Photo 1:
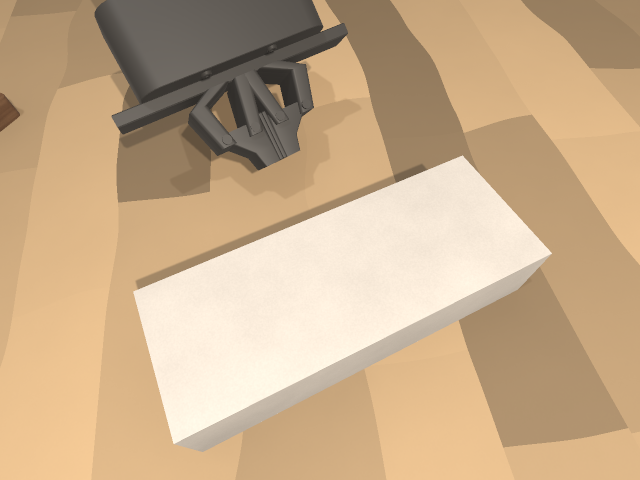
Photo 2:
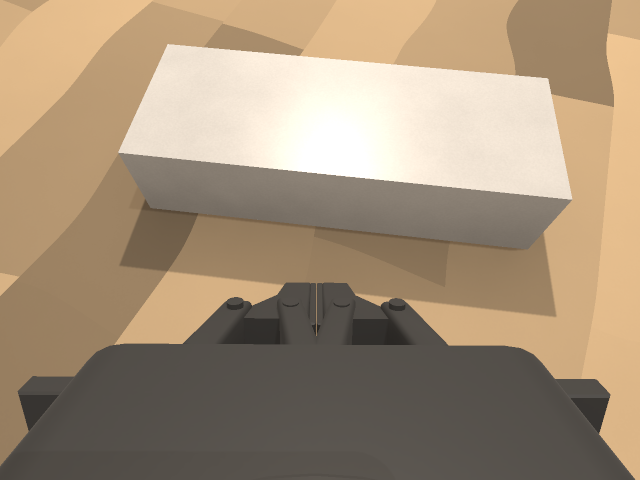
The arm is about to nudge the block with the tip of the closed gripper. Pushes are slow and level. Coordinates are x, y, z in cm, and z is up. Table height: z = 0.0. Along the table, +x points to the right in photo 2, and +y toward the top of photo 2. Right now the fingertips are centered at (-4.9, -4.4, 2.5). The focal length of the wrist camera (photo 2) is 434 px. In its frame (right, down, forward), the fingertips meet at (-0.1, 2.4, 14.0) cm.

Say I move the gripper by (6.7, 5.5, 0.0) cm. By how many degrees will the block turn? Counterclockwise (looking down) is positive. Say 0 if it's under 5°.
13

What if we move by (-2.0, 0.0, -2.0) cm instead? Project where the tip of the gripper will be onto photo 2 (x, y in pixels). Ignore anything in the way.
(261, 332)

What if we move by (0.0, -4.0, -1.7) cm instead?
(315, 455)

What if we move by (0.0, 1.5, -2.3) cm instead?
(315, 296)

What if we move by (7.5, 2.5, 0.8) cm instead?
(540, 235)

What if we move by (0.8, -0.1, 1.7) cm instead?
(343, 295)
